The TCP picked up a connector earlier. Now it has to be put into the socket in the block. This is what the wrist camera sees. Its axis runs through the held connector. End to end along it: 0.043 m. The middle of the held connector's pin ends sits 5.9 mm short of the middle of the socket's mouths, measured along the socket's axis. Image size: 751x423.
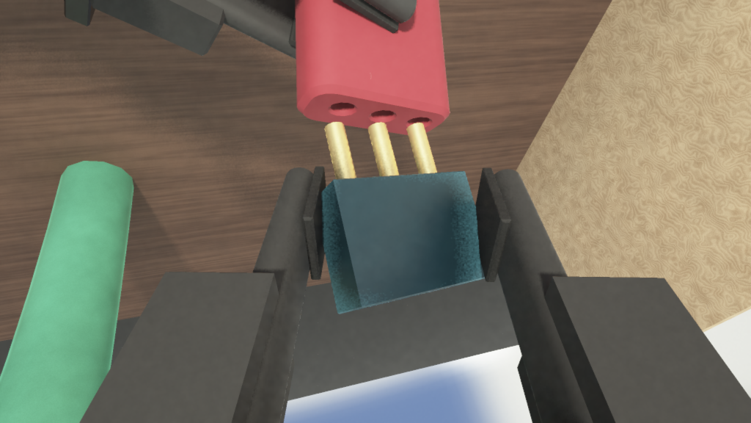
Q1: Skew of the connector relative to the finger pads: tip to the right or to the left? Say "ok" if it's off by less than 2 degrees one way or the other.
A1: left
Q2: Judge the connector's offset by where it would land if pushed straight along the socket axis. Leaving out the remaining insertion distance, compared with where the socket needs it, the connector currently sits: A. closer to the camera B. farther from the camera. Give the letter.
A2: A
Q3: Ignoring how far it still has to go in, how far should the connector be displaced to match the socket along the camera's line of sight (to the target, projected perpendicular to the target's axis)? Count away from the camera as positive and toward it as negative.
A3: +7.0 mm
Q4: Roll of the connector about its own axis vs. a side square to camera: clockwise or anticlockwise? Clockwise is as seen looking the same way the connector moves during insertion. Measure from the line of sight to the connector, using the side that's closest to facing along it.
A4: clockwise
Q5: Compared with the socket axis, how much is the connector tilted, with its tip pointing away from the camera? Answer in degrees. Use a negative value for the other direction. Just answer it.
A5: 1
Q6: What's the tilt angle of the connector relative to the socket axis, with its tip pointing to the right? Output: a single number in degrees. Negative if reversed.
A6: -10
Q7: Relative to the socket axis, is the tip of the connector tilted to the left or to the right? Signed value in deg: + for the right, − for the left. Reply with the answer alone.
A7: -10
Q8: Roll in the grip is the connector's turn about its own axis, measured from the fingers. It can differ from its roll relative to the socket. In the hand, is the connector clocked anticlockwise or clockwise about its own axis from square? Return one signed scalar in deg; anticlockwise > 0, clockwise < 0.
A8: -28
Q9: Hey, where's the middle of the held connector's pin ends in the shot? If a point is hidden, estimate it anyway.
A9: (376, 126)
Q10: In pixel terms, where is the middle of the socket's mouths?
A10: (382, 116)
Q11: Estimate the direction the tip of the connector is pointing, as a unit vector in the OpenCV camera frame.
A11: [-0.23, -0.95, 0.22]
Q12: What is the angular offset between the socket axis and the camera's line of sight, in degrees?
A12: 65 degrees
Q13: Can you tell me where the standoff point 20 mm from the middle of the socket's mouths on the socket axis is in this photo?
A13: (387, 186)
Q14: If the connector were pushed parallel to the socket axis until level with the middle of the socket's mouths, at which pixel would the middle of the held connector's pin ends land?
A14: (375, 105)
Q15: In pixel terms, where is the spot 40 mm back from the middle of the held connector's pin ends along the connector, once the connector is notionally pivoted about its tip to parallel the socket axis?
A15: (386, 284)
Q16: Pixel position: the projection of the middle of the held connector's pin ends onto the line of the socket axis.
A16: (383, 136)
